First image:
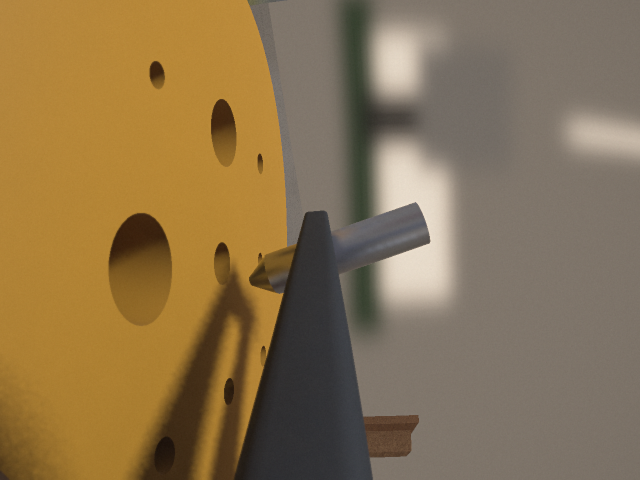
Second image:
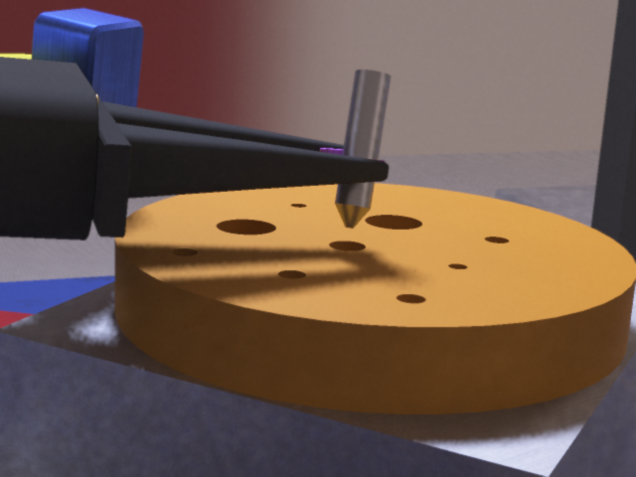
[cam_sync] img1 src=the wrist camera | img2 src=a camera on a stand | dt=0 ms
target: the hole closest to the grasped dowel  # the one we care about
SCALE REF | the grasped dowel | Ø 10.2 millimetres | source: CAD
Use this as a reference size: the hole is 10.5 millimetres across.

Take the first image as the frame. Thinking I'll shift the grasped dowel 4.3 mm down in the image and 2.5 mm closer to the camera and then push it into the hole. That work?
Not yet. That move goes the wrong way. Swing the grasped dowel's back end 18° down in the image and 3° farther from the camera, pivoting on its tip. Move the grasped dowel 4.3 mm up in the image and 2.5 mm closer to the camera. Then guide it straight in.
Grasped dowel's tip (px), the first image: (251, 281)
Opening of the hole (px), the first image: (222, 263)
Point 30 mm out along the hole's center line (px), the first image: (345, 262)
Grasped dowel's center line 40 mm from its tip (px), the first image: (407, 227)
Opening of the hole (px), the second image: (347, 245)
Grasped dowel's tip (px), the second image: (349, 228)
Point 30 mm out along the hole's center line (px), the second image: (353, 141)
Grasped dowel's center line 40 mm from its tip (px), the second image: (371, 86)
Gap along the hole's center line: 6.6 mm
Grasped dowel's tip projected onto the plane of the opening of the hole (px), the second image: (347, 250)
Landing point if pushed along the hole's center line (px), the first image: (226, 281)
